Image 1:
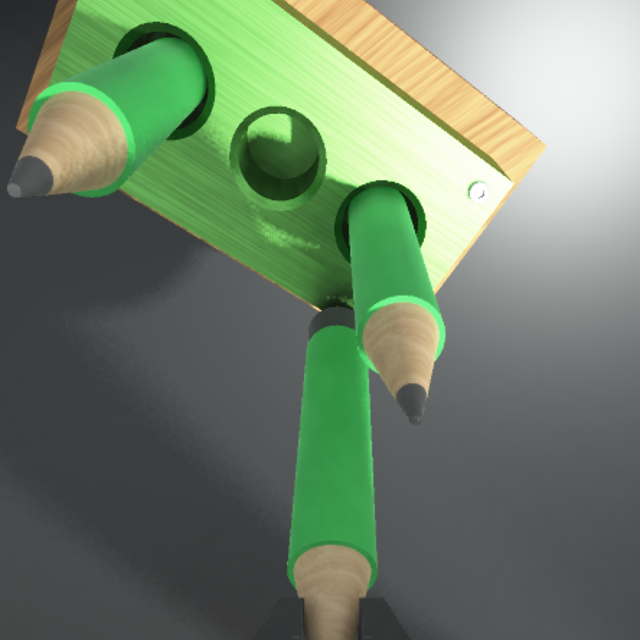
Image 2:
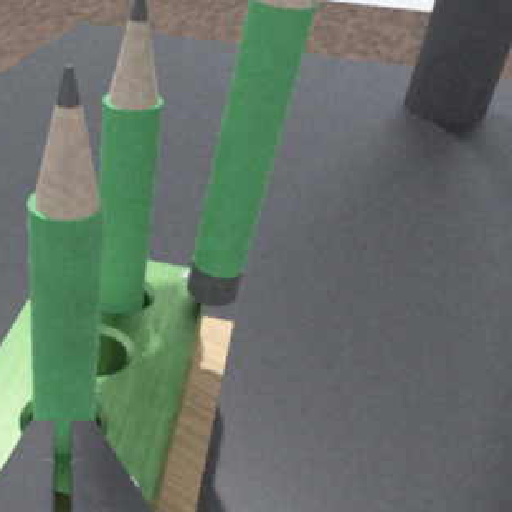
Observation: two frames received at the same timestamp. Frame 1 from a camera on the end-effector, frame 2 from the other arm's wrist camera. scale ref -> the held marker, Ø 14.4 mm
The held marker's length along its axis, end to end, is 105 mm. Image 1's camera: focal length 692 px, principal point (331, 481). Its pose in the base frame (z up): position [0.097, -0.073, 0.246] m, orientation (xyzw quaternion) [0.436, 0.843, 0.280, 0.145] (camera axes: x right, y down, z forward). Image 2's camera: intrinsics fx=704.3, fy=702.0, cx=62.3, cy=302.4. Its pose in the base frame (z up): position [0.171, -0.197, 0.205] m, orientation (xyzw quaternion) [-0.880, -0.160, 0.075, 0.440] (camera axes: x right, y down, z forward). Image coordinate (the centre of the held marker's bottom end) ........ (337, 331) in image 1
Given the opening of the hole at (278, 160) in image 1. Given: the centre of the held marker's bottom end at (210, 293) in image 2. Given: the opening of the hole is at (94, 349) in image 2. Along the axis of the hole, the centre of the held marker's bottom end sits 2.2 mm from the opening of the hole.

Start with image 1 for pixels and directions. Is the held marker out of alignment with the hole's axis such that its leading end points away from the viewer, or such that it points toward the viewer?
Toward

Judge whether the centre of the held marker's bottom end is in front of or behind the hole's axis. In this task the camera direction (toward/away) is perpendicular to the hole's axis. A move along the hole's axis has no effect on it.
Behind

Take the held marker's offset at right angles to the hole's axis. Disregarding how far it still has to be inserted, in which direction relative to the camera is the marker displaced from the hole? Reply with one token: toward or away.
away

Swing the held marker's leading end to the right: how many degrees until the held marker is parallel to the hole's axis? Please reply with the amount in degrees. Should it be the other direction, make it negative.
-1

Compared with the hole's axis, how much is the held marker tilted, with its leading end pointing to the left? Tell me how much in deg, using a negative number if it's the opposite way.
-1

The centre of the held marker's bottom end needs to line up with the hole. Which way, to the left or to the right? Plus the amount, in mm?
16.5 mm left
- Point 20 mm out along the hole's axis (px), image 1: (271, 184)
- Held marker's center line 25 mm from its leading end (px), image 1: (336, 386)
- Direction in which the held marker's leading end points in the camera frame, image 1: [0.02, -0.65, 0.76]
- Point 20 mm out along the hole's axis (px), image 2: (97, 287)
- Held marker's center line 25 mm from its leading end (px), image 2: (229, 217)
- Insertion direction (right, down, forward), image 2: [-0.01, 0.80, 0.60]
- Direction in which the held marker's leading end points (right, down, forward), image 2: [-0.07, 0.80, 0.60]
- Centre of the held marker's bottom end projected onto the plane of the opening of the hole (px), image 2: (209, 299)
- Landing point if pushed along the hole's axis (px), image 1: (337, 328)

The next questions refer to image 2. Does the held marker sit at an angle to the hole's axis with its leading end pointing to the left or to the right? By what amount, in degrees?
4° left

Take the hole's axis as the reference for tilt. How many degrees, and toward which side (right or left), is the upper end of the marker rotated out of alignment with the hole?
4° to the right
